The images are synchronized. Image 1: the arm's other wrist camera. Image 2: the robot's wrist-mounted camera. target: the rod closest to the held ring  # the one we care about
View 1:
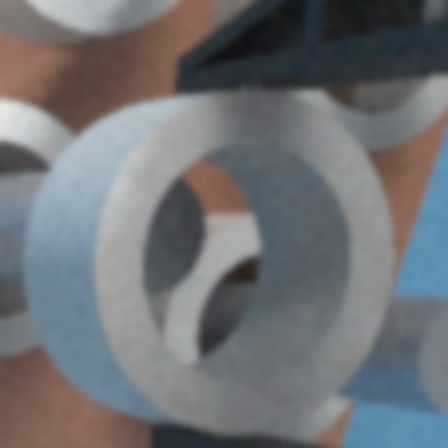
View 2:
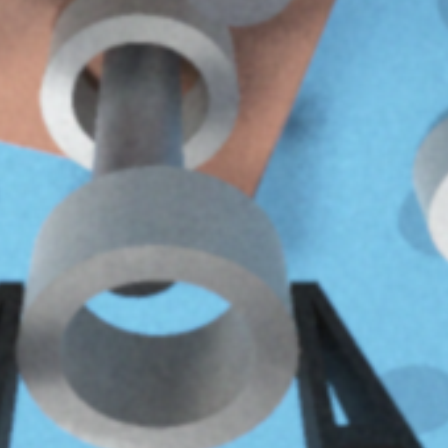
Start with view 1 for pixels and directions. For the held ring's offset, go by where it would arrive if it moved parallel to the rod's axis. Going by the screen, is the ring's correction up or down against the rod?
The correction is up on the screen.
